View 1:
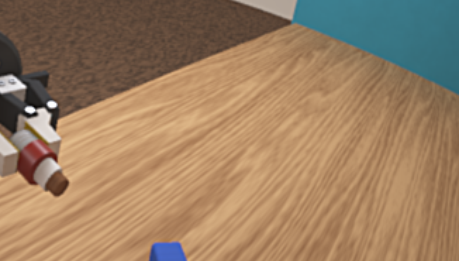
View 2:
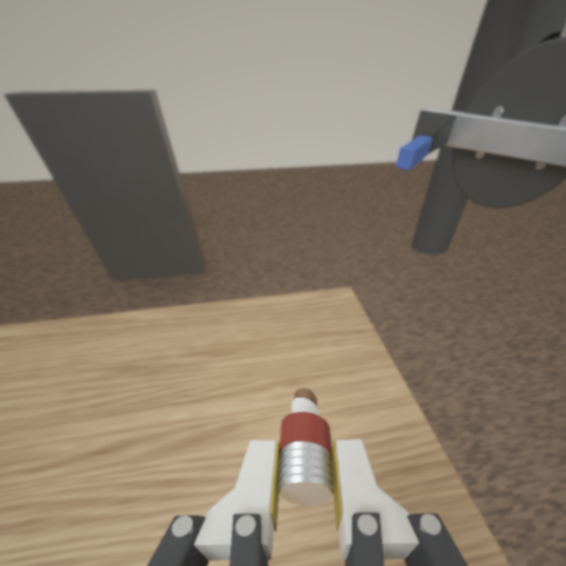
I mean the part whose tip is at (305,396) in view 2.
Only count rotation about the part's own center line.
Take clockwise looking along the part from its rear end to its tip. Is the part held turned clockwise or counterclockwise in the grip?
Counterclockwise

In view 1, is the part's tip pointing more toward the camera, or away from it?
Toward

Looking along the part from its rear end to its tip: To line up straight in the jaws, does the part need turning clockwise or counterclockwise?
Clockwise
